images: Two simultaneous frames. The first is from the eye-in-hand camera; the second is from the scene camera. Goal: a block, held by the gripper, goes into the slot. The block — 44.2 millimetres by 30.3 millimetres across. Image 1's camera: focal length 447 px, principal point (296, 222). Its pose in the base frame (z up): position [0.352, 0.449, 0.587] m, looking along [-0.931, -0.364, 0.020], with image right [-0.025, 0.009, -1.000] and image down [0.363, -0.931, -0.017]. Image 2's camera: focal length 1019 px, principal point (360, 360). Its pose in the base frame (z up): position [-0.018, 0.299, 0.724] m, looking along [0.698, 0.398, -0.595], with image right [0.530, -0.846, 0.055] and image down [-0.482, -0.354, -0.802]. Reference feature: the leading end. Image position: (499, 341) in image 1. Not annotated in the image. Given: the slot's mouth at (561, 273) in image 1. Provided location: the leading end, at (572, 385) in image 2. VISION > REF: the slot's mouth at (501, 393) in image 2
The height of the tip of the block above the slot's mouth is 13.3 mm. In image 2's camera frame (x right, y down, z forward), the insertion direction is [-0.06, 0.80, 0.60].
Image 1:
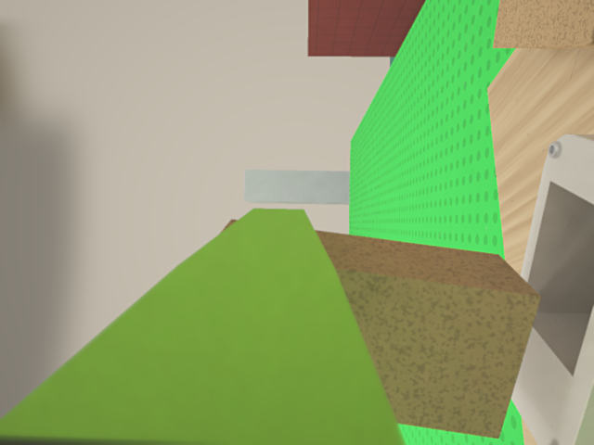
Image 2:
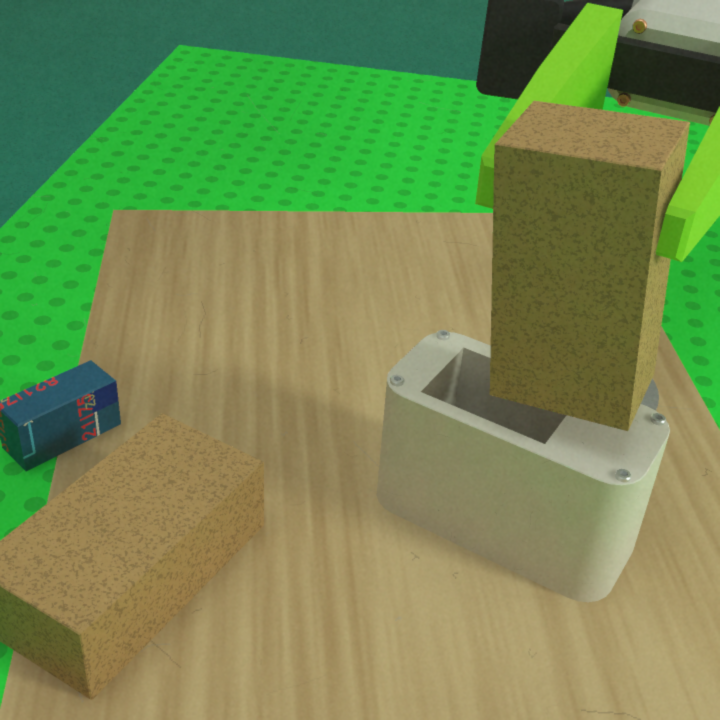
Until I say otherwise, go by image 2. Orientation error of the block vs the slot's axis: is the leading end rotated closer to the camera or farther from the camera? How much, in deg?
2° farther
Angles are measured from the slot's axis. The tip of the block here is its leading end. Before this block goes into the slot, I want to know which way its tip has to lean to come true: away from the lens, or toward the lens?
Toward the lens
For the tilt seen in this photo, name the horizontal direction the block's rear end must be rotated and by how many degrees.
Right, 6°
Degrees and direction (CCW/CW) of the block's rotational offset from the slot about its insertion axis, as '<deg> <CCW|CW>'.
5 CCW
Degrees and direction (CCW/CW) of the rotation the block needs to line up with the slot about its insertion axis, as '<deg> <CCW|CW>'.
5 CW
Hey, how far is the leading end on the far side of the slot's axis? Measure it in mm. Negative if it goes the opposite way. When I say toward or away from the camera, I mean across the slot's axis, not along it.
-6.1
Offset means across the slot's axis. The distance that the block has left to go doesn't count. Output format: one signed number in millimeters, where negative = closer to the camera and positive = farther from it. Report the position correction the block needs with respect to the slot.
6.1
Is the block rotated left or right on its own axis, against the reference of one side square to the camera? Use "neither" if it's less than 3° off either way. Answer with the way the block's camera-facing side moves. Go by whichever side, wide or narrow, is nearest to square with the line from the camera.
Left
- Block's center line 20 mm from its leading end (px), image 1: (432, 331)
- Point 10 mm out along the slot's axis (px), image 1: (524, 273)
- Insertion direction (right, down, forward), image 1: [1.00, 0.02, -0.02]
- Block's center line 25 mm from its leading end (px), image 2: (577, 320)
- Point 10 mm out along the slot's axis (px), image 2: (506, 369)
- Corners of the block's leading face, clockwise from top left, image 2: (522, 343), (654, 374), (627, 432), (489, 395)
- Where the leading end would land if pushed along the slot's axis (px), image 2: (565, 417)
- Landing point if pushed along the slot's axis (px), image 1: (545, 342)
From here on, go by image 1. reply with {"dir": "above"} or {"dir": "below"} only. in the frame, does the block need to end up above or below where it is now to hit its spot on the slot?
{"dir": "above"}
